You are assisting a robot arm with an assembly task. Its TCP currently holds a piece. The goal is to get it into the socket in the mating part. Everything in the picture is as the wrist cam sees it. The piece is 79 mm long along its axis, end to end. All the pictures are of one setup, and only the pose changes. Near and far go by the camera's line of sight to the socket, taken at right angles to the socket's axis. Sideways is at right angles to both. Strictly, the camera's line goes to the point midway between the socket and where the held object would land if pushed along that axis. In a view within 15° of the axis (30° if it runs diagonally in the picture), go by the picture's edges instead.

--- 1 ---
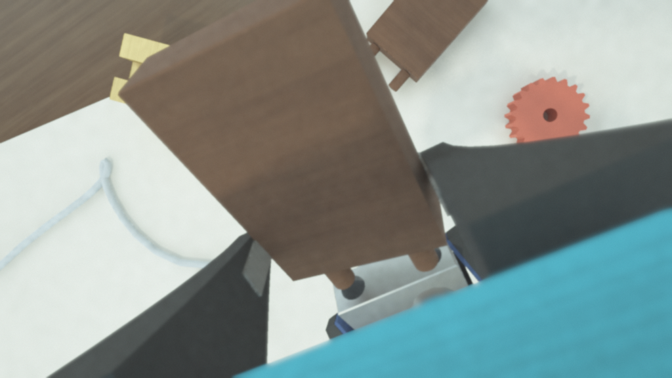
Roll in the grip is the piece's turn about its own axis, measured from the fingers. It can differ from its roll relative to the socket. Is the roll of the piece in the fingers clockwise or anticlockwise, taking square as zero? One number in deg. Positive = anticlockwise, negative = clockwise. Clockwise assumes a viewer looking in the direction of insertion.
-11.8
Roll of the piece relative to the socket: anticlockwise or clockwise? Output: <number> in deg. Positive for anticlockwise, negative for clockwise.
-11.8
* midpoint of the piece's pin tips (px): [384, 271]
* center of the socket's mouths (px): [389, 272]

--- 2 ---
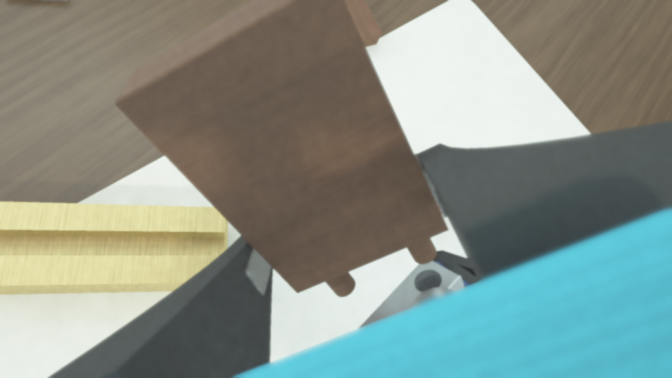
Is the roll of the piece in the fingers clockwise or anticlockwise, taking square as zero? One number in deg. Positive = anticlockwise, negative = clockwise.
0.0
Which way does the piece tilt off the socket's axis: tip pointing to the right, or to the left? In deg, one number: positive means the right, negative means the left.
4.7
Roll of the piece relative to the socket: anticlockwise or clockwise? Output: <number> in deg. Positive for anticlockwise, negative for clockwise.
-33.6
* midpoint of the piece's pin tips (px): [384, 271]
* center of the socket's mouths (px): [398, 312]

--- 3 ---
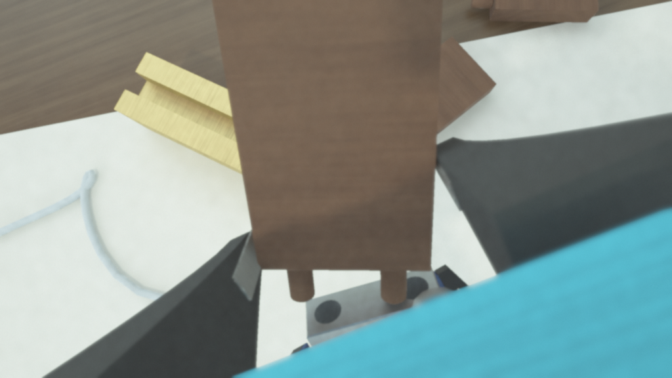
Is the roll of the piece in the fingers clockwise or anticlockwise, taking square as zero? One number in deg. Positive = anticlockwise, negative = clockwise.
-5.8
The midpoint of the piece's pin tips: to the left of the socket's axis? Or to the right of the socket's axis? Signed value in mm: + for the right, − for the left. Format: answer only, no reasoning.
-5.5
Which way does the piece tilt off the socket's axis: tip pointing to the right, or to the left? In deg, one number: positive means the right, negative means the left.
-15.4
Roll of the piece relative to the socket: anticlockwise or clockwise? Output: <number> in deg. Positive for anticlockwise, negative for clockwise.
-8.9
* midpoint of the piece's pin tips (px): [347, 296]
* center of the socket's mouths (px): [370, 299]

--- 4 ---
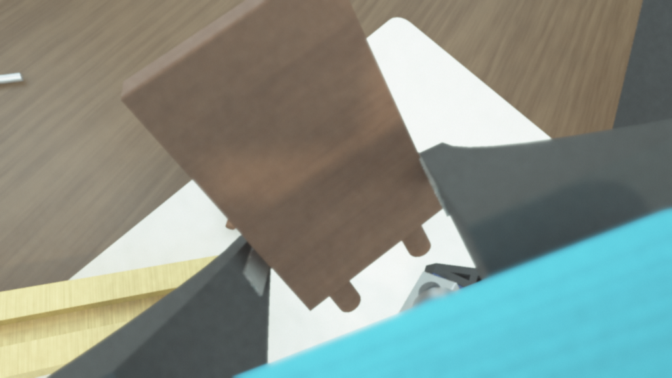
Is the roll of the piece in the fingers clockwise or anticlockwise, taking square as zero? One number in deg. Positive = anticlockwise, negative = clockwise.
20.6
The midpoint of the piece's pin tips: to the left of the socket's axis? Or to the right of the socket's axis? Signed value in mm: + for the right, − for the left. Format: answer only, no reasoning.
2.1
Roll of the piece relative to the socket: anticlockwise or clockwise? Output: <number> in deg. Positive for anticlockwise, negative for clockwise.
-23.2
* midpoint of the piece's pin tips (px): [385, 275]
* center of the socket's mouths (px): [411, 324]

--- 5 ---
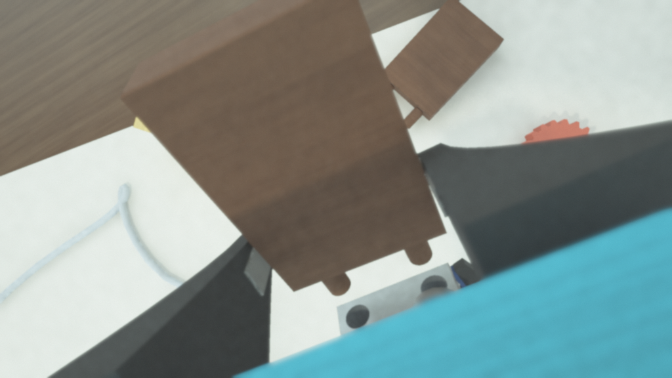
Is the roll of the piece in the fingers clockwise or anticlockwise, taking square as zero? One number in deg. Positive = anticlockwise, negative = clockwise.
0.0
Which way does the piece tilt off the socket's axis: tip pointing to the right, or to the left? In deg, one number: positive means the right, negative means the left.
-2.1
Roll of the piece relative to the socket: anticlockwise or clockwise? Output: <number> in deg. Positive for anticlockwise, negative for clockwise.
0.3
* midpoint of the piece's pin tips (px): [380, 271]
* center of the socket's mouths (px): [394, 301]

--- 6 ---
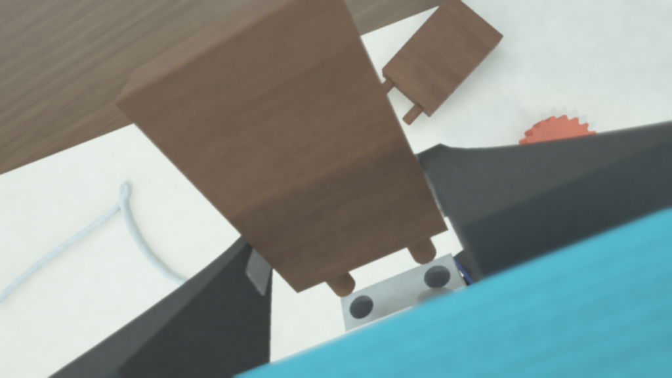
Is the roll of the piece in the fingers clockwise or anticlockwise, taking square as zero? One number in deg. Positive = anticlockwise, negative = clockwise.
0.0
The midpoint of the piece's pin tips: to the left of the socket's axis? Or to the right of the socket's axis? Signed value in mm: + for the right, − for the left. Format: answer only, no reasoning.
0.0
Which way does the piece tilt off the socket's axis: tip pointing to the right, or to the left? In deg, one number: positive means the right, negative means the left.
0.0
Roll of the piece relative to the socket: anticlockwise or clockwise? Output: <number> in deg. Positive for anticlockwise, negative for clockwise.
0.0
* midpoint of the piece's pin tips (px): [384, 271]
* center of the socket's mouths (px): [398, 292]

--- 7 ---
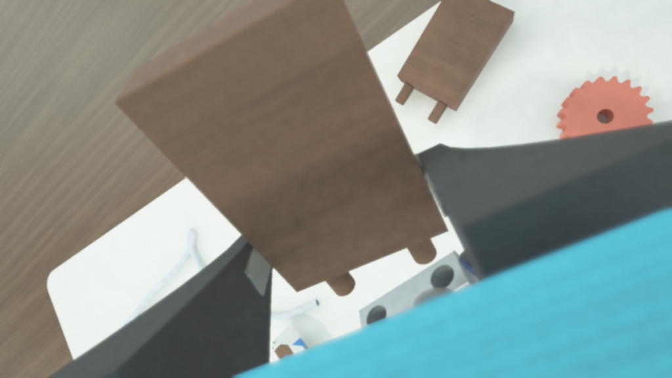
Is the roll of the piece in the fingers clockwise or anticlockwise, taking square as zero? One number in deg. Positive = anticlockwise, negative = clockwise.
-0.9
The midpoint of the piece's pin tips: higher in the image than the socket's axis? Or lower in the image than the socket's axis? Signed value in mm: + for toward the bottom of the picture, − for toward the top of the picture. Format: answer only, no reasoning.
-1.7
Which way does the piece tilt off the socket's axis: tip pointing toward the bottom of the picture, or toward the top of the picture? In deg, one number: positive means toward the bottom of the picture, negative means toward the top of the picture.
11.2
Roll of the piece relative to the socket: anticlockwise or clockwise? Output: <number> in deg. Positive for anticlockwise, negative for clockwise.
-0.9
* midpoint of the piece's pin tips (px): [384, 271]
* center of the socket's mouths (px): [408, 297]

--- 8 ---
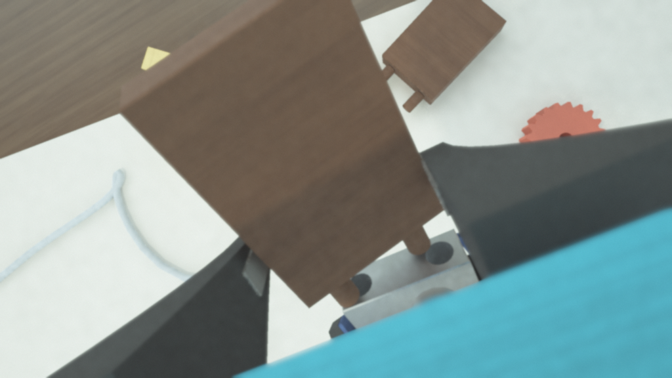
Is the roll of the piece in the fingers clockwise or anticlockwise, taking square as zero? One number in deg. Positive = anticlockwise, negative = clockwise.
17.4
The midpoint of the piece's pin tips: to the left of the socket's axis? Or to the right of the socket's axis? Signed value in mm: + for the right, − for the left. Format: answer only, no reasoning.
-3.8
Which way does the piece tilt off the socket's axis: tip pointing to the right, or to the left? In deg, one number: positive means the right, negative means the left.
0.5
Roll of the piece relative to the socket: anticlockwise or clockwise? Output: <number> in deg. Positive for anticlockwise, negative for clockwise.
17.4
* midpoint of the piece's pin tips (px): [384, 271]
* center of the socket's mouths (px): [398, 269]
